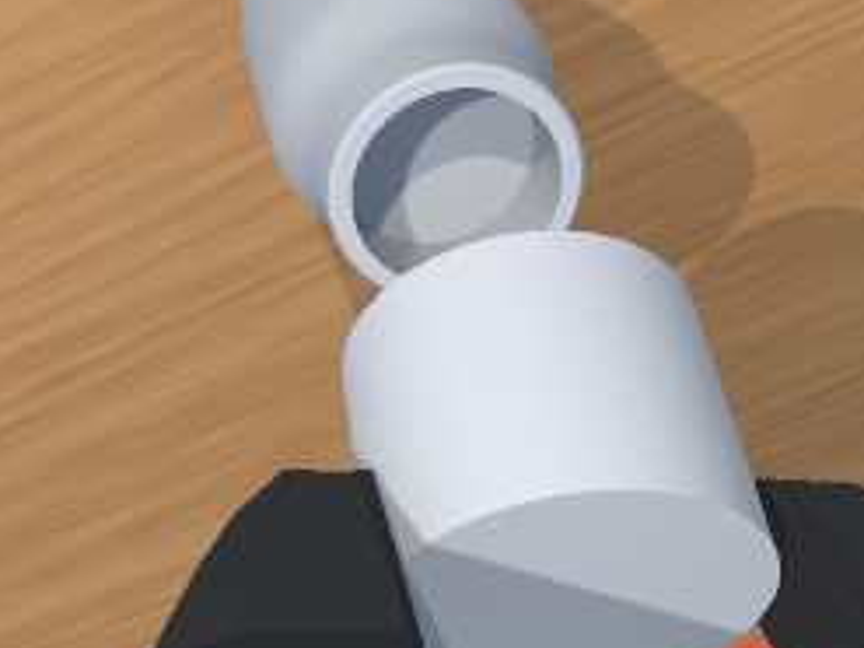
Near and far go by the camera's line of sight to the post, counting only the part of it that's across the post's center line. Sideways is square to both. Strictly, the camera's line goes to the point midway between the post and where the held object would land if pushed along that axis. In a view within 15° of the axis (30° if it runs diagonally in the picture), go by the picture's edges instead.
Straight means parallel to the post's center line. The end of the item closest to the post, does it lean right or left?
It leans right.
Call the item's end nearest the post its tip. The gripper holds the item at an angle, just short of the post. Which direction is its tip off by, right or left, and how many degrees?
Right, 11 degrees
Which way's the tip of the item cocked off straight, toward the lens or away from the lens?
Toward
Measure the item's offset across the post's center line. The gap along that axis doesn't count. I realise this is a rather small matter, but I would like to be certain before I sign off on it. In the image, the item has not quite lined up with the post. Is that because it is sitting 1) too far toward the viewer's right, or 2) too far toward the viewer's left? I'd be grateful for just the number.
2
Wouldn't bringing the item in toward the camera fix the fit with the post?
Yes
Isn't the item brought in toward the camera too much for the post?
No
